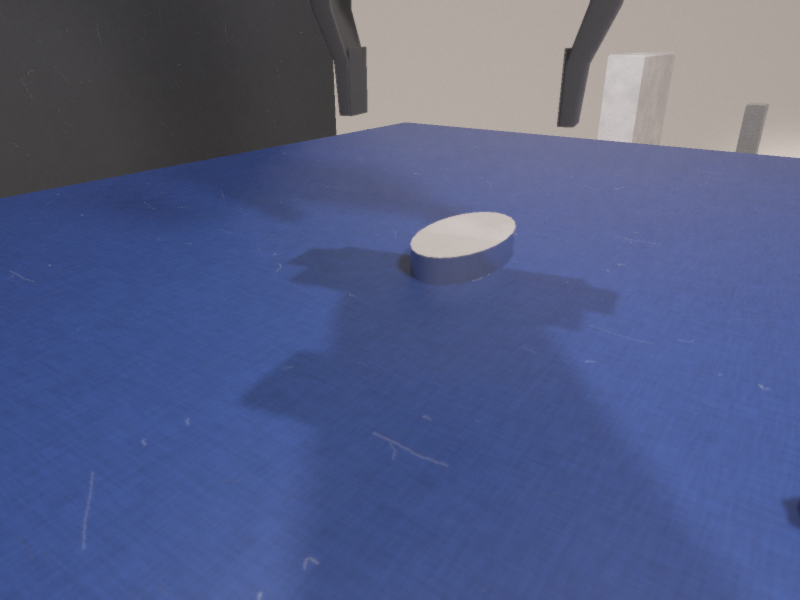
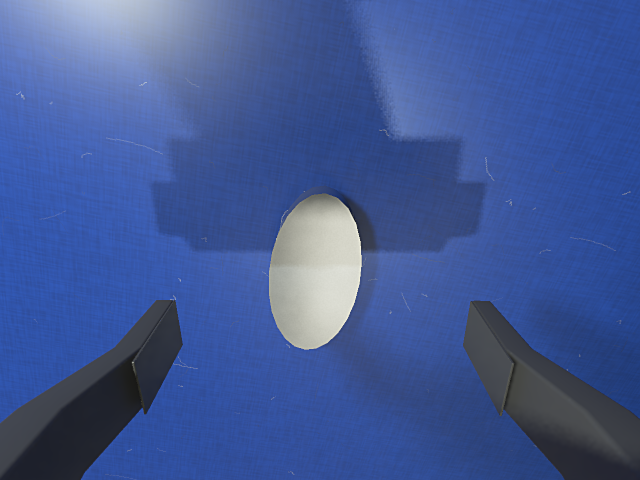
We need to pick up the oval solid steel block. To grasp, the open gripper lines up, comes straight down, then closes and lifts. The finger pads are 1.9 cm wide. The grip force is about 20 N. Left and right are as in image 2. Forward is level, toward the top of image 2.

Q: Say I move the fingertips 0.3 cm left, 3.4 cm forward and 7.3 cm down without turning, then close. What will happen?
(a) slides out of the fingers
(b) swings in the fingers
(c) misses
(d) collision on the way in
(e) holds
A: a

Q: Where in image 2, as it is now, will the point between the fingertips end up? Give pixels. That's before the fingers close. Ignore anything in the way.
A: [316, 181]

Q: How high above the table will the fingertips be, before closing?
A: 0.4 cm

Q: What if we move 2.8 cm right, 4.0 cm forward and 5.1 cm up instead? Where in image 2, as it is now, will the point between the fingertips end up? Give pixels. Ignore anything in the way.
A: [461, 305]

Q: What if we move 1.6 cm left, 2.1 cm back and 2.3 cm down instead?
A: [286, 332]
